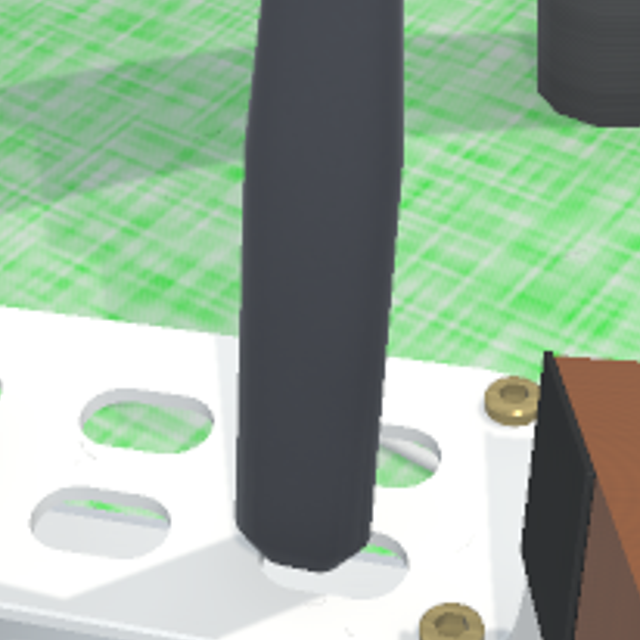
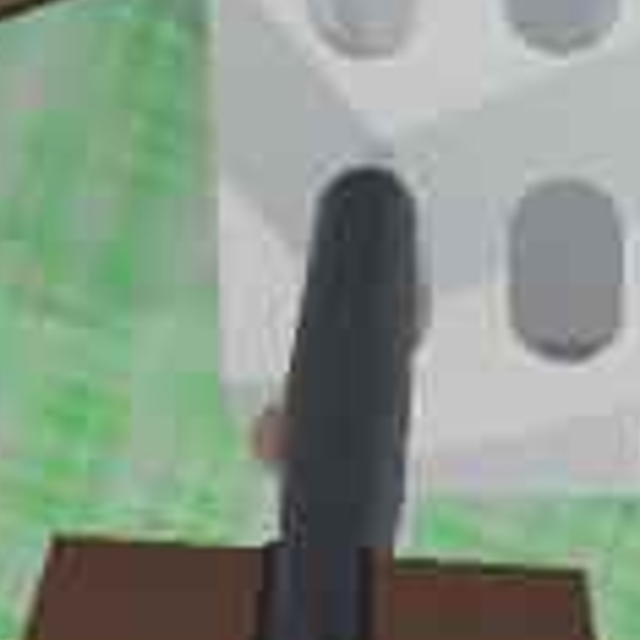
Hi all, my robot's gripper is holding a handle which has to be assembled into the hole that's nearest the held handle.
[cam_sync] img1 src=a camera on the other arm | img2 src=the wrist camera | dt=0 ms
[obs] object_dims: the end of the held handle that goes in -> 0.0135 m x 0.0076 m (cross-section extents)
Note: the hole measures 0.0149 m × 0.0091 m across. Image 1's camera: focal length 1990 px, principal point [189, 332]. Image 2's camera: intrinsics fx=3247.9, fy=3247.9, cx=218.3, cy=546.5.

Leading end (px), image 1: [301, 552]
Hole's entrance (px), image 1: [333, 559]
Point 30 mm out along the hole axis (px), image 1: [314, 333]
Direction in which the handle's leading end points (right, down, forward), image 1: [0.00, 0.76, 0.64]
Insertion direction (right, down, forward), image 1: [0.10, 0.75, 0.66]
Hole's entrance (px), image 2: [374, 273]
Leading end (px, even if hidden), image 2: [370, 235]
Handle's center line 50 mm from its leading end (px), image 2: [343, 454]
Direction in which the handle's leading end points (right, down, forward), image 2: [0.08, -0.37, 0.92]
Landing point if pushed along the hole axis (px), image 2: [370, 234]
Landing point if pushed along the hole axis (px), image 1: [301, 556]
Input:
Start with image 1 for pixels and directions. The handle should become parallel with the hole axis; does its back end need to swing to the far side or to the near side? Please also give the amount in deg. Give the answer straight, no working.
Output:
Near side, 1 deg
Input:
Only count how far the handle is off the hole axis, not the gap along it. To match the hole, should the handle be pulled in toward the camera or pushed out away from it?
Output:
Pulled in
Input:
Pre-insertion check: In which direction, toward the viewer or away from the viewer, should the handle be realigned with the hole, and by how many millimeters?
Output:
Toward the viewer, 0.8 mm
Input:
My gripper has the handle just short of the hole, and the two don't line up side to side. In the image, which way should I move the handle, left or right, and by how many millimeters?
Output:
Right, 3.1 mm
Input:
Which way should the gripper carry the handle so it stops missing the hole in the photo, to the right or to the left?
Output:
It should carry it to the right.
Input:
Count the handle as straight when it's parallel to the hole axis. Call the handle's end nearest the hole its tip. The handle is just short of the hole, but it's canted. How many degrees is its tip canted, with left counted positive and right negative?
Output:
+6°
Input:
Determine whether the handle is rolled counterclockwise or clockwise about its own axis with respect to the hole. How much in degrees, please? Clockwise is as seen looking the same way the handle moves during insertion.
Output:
Counterclockwise, 2 deg
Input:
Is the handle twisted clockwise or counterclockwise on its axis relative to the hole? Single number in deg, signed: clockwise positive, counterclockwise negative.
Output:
-2
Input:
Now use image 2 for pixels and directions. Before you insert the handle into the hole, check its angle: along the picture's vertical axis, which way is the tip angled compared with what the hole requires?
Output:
Up
